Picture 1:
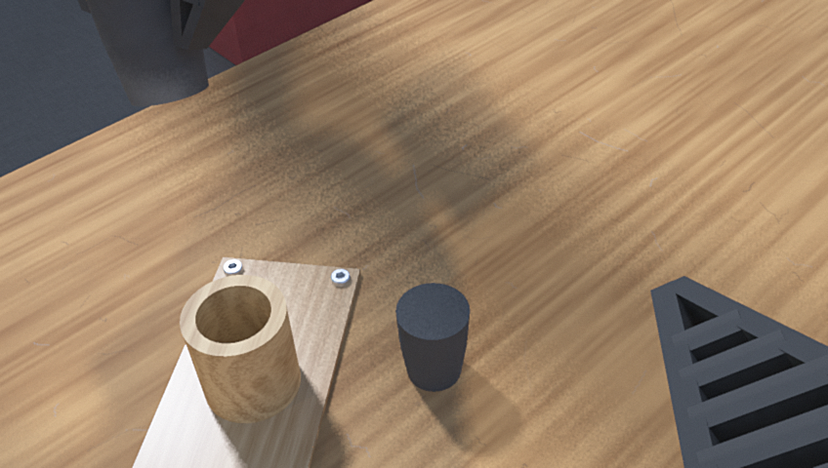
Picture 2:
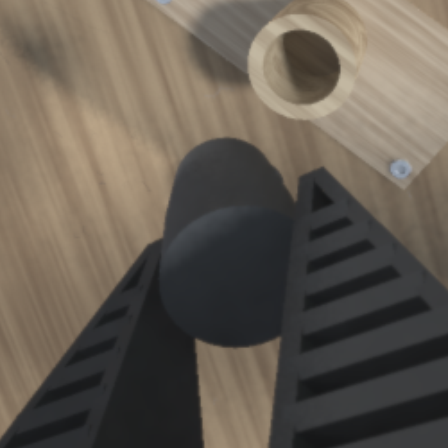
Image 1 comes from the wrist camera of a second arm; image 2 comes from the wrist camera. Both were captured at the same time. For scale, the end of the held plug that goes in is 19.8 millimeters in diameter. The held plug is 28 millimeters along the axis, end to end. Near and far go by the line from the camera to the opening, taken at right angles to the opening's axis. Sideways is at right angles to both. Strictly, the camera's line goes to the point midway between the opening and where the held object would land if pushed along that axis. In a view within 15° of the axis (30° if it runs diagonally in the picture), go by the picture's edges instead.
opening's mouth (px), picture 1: x=233, y=313
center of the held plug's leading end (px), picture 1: x=170, y=93
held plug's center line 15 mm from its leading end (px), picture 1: x=148, y=23
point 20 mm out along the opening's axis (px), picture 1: x=219, y=263
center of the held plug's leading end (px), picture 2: x=224, y=183
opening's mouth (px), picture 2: x=300, y=67
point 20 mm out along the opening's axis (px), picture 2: x=285, y=90
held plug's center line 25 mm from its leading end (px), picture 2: x=239, y=268
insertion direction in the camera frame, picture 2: [0.27, -0.27, 0.92]
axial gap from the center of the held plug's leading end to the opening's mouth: 72 mm
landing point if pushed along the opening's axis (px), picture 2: x=301, y=67
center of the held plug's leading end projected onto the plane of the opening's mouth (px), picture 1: x=232, y=313
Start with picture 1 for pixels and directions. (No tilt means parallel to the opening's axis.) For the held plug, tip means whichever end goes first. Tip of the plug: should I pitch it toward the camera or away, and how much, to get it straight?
Away, 21°
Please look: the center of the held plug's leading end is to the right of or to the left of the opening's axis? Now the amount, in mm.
0 mm
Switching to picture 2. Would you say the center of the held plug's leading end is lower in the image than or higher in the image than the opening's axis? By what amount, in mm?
0 mm
